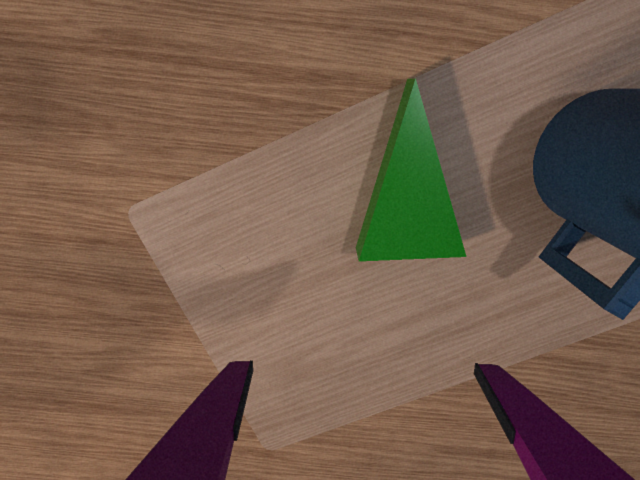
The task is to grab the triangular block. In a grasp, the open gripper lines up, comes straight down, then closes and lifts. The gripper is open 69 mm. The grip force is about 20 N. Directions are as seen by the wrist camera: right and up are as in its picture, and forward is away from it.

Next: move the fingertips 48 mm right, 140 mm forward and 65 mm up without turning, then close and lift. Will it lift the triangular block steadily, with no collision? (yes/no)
yes

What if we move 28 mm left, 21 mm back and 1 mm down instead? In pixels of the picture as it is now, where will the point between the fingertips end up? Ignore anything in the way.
[267, 390]

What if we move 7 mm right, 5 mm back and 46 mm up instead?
[387, 219]

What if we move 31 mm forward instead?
[356, 344]

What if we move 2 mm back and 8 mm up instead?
[364, 341]

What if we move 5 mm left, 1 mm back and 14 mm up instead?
[349, 324]

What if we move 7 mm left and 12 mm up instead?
[341, 328]

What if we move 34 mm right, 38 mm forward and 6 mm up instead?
[441, 326]
